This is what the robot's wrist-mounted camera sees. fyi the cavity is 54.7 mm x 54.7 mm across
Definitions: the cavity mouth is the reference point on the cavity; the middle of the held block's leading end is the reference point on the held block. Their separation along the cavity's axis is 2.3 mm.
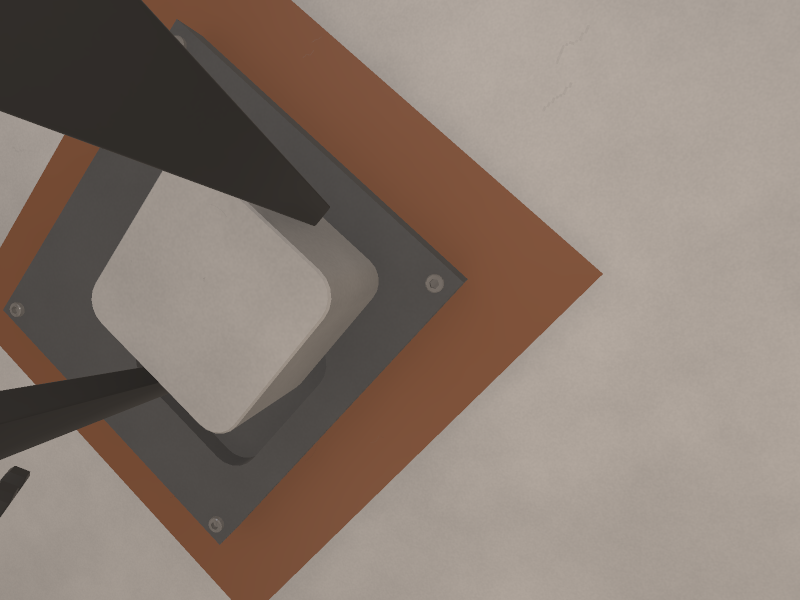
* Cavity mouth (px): [225, 361]
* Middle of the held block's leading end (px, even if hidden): [275, 283]
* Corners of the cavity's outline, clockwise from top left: [213, 239], [338, 362], [236, 477], [126, 361]
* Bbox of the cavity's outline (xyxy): [126, 239, 338, 477]
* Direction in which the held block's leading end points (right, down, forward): [0.27, -0.14, 0.95]
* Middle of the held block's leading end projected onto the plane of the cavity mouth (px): [279, 283]
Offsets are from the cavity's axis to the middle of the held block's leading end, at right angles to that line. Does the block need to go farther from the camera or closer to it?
Farther from the camera, by 26.4 mm.
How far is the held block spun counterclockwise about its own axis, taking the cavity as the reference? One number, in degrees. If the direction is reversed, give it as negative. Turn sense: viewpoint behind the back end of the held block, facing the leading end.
0.5
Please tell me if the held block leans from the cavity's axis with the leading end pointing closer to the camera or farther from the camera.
Closer
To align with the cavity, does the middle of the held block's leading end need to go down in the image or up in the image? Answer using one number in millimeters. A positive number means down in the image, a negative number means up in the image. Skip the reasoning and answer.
18.7
